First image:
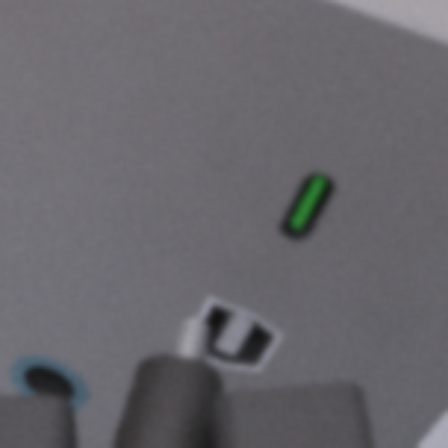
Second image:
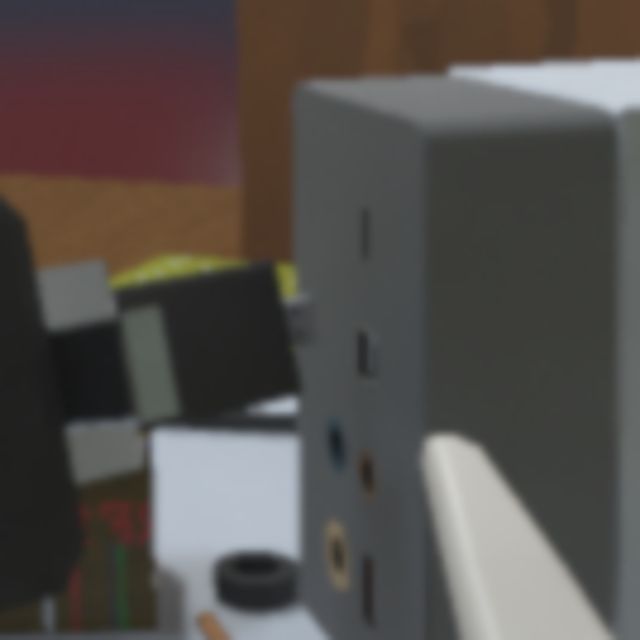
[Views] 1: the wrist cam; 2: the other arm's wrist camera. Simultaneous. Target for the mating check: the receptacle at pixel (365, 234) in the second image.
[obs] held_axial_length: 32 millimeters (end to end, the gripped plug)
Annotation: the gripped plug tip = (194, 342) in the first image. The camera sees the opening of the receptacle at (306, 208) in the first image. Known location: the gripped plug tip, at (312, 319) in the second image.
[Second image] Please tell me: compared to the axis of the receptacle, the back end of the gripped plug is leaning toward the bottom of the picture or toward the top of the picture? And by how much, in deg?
down, 4.9 deg
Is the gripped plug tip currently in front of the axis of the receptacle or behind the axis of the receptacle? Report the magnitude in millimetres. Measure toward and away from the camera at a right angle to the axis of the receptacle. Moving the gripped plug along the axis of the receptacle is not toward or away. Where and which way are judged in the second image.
behind, 7.6 mm
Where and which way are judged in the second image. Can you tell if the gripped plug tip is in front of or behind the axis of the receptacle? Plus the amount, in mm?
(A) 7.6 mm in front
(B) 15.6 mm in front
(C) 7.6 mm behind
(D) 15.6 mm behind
C
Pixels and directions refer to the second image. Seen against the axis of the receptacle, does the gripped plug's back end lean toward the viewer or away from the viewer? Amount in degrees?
toward, 4.9 deg
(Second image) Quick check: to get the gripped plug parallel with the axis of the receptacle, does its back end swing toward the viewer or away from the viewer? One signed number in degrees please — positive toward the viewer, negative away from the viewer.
-4.9
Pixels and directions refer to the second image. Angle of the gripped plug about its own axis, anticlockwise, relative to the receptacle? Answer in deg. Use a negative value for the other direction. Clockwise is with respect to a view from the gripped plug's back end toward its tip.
17.1
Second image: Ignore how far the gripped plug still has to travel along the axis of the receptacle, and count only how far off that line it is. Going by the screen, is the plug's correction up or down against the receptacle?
The correction is up on the screen.
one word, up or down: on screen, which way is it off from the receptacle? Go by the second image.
down
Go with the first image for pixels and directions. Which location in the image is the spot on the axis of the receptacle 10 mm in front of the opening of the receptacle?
(288, 275)
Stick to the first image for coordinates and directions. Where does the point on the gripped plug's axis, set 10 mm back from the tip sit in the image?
(173, 422)
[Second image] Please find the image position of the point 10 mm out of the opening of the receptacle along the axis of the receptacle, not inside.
(307, 238)
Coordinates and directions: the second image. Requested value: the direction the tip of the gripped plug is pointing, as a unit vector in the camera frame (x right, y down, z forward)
[0.95, -0.13, 0.28]
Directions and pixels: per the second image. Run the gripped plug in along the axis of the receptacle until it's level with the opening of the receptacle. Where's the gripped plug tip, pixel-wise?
(357, 315)
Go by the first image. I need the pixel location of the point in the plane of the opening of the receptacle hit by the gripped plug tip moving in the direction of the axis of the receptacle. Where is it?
(214, 290)
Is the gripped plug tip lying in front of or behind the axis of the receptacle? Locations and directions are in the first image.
behind
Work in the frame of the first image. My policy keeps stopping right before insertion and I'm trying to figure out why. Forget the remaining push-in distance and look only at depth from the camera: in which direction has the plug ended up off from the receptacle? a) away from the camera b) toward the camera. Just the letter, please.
a
